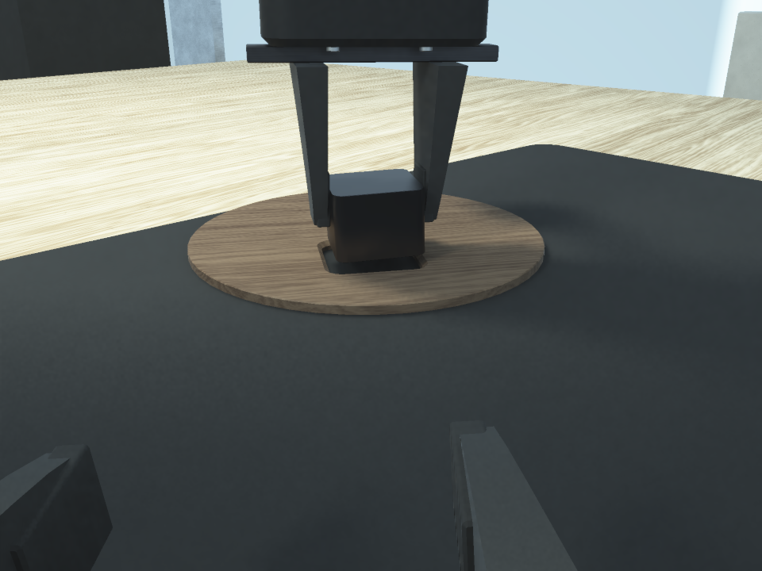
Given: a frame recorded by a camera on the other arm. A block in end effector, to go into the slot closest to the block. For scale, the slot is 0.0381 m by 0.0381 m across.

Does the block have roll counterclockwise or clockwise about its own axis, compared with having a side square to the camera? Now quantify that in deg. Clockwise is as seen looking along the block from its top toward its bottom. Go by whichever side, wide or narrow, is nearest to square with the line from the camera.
counterclockwise, 10°
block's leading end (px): (374, 244)
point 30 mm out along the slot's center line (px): (370, 183)

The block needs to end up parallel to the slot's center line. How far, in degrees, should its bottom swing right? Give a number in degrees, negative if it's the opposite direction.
-2

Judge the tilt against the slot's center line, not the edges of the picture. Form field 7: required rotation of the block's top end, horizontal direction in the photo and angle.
Right, 2°
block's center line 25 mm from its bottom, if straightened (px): (374, 186)
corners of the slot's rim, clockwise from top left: (320, 241), (405, 236), (425, 266), (331, 273)

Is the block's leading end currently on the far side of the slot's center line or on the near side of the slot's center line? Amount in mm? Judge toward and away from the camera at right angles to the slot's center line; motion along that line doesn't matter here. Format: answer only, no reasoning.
far side, 1.5 mm
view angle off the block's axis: 71°
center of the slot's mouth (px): (370, 253)
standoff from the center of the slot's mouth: 3.5 mm
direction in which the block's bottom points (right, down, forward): [0.04, 0.92, 0.39]
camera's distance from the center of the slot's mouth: 29.6 cm
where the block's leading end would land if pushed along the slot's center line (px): (374, 252)
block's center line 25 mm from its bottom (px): (372, 186)
